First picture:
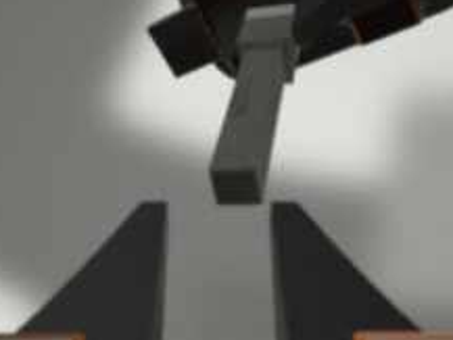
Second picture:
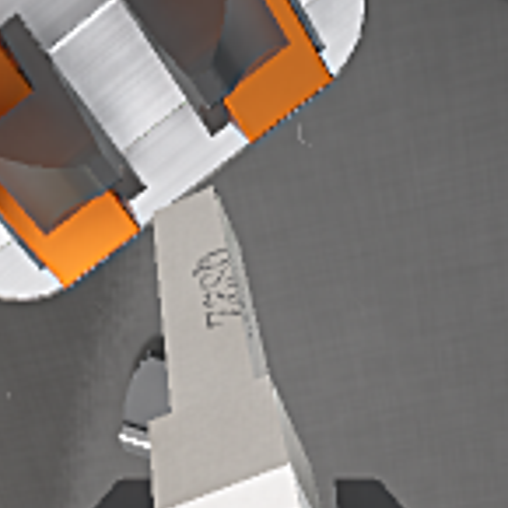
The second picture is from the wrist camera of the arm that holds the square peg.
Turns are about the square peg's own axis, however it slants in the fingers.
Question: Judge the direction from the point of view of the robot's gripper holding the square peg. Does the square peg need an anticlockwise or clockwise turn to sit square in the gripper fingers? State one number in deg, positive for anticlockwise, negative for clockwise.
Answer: -21

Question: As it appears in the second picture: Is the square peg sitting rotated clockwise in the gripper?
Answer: no

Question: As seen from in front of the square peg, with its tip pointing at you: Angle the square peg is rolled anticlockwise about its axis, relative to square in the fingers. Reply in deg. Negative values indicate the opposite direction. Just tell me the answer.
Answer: -21

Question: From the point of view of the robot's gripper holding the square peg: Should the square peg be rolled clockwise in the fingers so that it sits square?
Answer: yes
